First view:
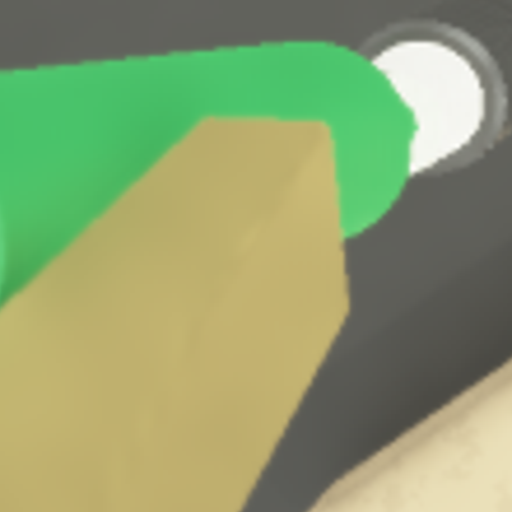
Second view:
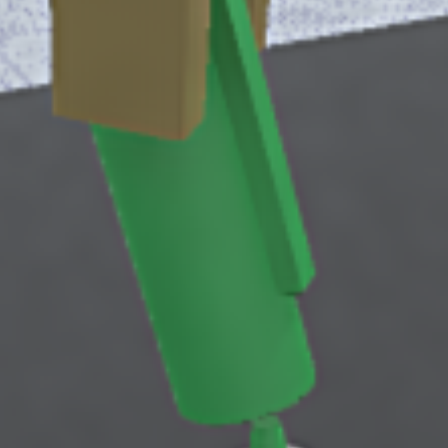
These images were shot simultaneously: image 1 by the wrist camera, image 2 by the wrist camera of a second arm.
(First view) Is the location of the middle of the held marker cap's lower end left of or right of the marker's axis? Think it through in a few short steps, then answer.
Leading end at (308, 143), marker at (360, 141)
Gap along the axis ≈ 3.9 mm
Pushed straight on, it lands at (331, 128)
Its miss has a component of 26.9 px left
Scale that way ≈ 15.26 px/mm
Offset = 26.9 / 15.26 = 1.8 mm
Answer: Left

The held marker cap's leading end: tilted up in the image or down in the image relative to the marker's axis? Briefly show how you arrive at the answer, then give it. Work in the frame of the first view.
Leading end at (308, 143)
30 mm back along its center line: (81, 195)
If it were straight, that would be at (74, 292)
The difference has a component of 94.8 px up in the image
At about 18.87 px/mm, that's 94.8 / 18.87 = 5.0 mm
Its tail end leans asin(5.0 / 30) = 10° that way, so its leading end points down in the image
Answer: Down

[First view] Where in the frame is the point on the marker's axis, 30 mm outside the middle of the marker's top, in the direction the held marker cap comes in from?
(147, 285)

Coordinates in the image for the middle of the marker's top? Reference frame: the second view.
(265, 421)

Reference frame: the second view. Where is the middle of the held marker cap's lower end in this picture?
(247, 394)

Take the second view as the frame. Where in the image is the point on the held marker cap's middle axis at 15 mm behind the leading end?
(205, 247)

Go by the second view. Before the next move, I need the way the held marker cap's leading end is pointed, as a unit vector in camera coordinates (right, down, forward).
[0.18, 0.83, 0.52]

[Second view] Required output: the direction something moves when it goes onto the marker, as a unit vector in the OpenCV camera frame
[0.01, 0.83, 0.56]

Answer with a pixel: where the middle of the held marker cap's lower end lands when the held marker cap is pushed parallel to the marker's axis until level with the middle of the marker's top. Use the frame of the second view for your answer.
(251, 429)
